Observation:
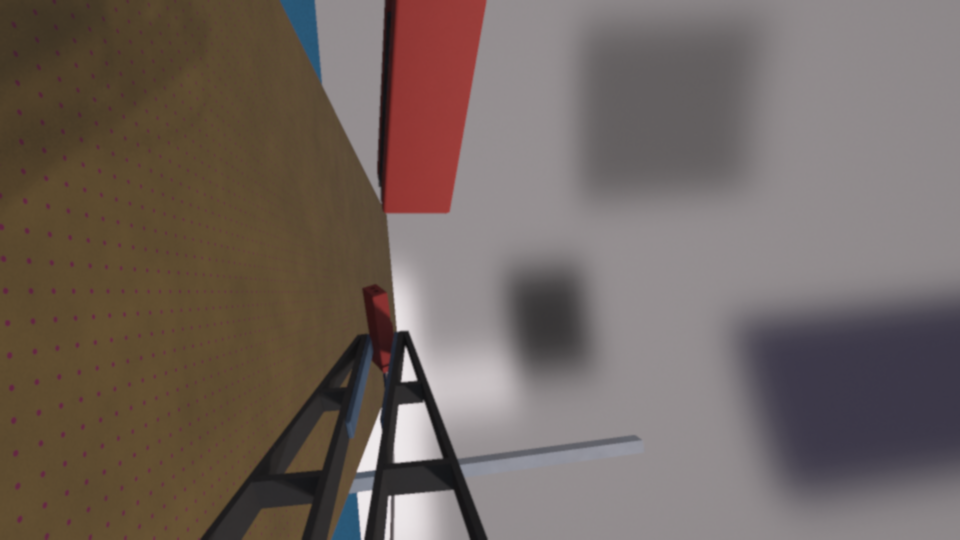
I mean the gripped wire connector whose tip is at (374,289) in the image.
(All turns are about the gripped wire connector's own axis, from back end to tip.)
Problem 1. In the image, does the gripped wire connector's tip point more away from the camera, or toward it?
toward

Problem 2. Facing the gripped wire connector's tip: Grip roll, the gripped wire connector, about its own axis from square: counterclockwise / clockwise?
counterclockwise

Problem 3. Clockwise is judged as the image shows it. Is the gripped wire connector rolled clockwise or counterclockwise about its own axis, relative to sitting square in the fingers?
counterclockwise

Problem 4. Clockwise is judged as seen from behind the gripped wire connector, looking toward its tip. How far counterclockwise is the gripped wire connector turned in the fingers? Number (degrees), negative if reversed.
-32
